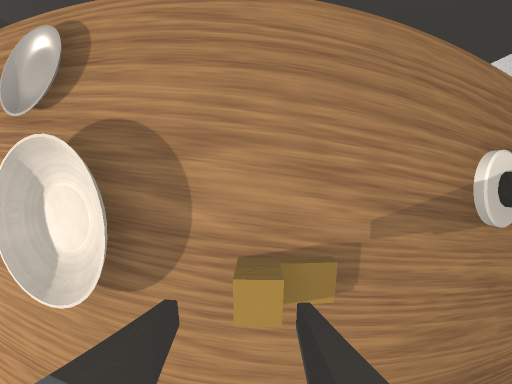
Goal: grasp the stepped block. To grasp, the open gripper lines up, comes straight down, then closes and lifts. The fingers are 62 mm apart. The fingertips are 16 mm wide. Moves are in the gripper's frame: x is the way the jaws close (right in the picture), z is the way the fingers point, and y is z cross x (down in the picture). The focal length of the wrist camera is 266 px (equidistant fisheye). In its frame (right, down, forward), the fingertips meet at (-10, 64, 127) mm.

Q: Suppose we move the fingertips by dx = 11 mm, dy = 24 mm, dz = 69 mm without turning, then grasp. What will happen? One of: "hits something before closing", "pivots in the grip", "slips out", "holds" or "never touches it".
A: holds

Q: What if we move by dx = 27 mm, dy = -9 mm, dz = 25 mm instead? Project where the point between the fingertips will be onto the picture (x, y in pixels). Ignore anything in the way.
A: (284, 281)

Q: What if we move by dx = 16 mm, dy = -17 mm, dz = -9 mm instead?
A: (269, 294)

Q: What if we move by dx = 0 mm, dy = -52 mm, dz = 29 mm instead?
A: (238, 209)

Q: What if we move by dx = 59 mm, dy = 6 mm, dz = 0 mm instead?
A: (346, 321)

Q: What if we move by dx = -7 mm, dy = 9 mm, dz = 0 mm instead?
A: (223, 328)

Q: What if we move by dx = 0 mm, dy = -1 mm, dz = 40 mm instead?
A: (240, 285)

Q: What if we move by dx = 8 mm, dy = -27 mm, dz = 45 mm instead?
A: (253, 245)
